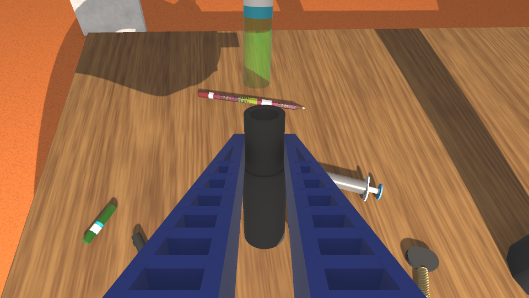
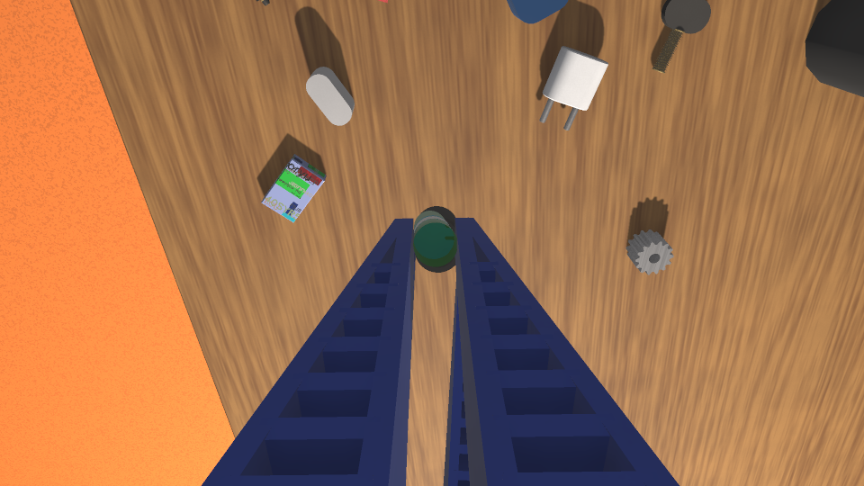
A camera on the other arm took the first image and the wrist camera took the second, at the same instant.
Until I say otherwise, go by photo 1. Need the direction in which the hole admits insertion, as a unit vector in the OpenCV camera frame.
[0.00, 0.85, 0.52]

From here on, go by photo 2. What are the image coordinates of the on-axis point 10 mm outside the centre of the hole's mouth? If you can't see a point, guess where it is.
[438, 255]

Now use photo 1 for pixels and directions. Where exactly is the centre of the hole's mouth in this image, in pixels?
[264, 113]

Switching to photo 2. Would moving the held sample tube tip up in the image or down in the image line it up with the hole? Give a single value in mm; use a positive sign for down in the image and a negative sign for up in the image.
7.5

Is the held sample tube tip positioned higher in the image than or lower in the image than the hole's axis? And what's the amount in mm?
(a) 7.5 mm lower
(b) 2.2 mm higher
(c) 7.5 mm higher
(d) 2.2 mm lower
c

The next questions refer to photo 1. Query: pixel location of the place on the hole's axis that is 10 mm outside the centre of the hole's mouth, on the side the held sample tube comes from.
[264, 83]

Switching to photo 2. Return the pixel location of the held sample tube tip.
[430, 226]

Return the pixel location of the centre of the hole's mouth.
[438, 249]

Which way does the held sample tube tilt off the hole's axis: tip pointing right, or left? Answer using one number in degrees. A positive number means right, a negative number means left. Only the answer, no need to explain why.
-2

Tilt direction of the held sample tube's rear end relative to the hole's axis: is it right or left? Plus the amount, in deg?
2° right

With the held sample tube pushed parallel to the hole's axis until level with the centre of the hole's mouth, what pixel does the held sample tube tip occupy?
[430, 223]

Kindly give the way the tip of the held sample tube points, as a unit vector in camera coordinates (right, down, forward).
[-0.03, -0.11, 0.99]

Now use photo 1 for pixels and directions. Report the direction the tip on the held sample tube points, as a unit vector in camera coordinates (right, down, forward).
[-0.03, 0.87, 0.49]

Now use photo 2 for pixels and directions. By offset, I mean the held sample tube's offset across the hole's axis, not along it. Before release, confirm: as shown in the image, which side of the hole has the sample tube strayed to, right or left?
Left

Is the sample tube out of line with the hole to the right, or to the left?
left

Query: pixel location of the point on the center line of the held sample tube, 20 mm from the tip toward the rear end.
[432, 233]

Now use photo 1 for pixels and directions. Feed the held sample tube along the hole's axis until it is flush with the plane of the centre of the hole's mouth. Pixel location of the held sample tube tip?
[256, 103]

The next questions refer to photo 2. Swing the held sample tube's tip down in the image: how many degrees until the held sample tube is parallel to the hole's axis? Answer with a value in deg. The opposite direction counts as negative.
-2

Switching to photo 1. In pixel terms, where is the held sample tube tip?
[256, 84]

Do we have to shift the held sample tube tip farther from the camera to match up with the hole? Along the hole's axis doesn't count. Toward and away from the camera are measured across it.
No

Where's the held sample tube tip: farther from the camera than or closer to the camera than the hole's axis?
Farther
